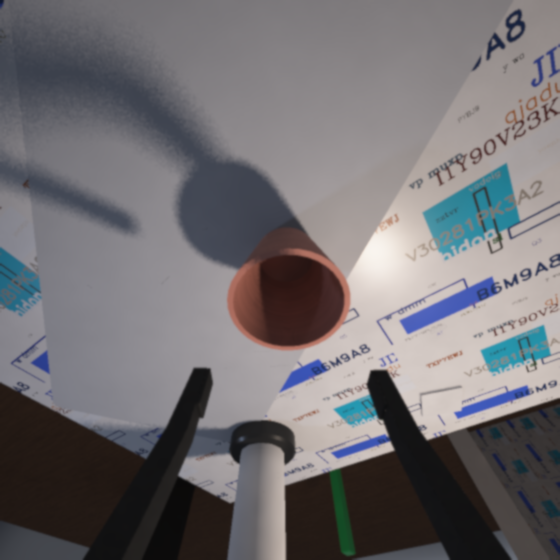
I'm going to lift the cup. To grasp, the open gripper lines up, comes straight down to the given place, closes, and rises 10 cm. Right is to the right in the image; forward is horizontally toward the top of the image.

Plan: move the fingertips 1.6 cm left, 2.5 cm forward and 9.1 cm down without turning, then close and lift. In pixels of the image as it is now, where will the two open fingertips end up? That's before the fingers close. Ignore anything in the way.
(215, 257) and (318, 259)

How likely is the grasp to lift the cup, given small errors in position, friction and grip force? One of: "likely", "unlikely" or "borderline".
unlikely

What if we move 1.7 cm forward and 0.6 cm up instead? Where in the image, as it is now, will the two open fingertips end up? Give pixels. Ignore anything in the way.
(204, 360) and (378, 362)

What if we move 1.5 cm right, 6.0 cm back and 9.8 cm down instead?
(259, 334) and (341, 335)
